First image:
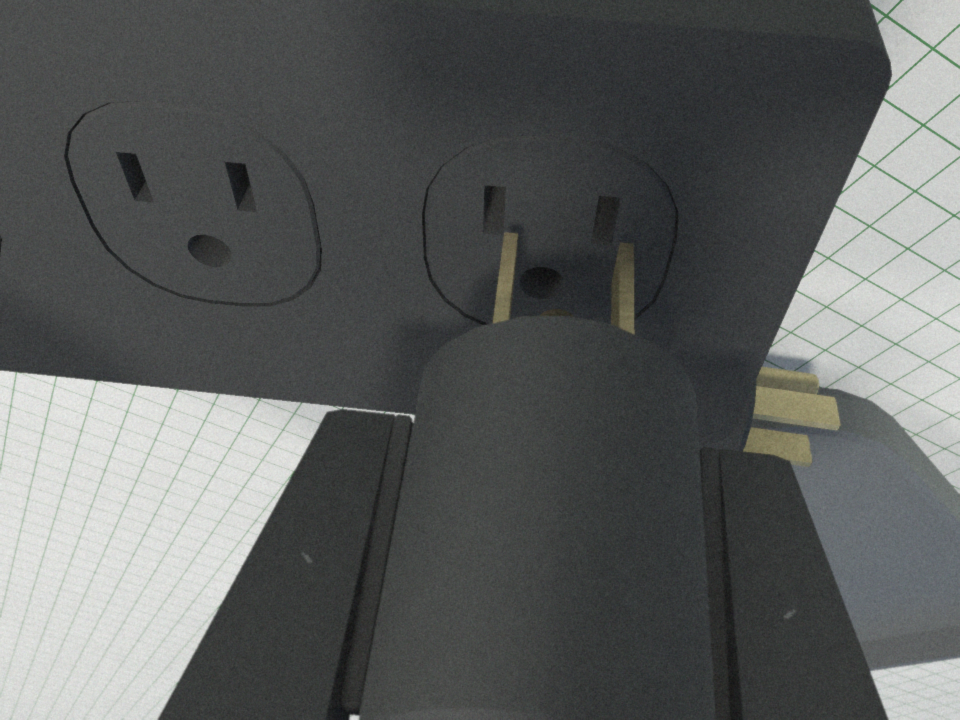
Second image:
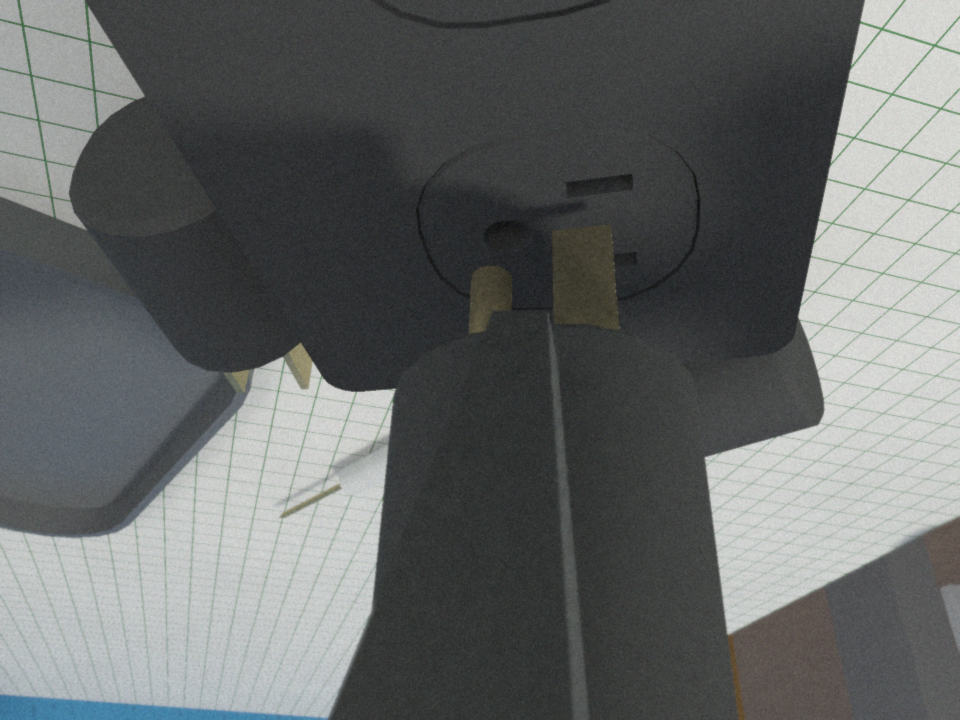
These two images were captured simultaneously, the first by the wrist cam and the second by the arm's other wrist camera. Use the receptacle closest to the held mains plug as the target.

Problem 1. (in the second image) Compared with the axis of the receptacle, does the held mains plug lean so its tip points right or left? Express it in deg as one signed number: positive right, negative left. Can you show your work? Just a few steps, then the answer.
Tip at (541, 270)
10 mm back along its center line: (542, 342)
If it were straight, that would be at (544, 341)
The difference has a component of 1.9 px left
At about 9.21 px/mm, that's 1.9 / 9.21 = 0.2 mm
Its back end leans asin(0.2 / 10) = 1° that way, so its tip points right
So: 1
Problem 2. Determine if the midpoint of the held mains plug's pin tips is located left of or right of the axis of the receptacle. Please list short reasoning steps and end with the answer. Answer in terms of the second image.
Tip at (541, 270), receptacle at (558, 231)
Gap along the axis ≈ 3.7 mm
Pushed straight in, it lands at (540, 246)
Its miss has a component of 17.9 px left
Scale that way ≈ 8.61 px/mm
Offset = 17.9 / 8.61 = 2.1 mm
So: left
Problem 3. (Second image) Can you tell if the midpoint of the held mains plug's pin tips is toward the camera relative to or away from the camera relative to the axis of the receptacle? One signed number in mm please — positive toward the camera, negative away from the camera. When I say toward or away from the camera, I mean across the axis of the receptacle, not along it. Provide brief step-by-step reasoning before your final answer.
The second image: tip at (541, 270), receptacle at (558, 231)
The first image: tip at (561, 286), receptacle at (545, 248)
Let g be the gap along the axis, d the offset away from the second image's camera, and s the offset to the right in the second image
s ≈ -2.1 mm
In the second image it looks 4.4 mm out along the axis: 0.74 g + 0.67 d + 0.01 s = 4.4
In the first image it looks 2.3 mm across the axis (right is positive): 1.0 d + 0.1 s = 2.3
Solving: g = 3.7 mm, d = 2.5 mm
So: -2.5
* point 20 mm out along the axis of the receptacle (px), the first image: (533, 382)
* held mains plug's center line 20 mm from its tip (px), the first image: (552, 428)
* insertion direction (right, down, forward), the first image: [0.11, -0.77, 0.62]
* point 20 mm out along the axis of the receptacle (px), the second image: (565, 377)
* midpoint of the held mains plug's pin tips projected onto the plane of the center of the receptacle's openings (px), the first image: (563, 264)
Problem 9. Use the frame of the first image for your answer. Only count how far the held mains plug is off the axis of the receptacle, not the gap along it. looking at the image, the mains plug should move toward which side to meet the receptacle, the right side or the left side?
the left side
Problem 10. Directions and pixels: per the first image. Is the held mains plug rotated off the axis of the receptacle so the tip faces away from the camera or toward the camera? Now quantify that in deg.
toward, 1°
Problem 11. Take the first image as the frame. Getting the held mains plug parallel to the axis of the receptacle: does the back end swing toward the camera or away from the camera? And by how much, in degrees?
toward, 1°
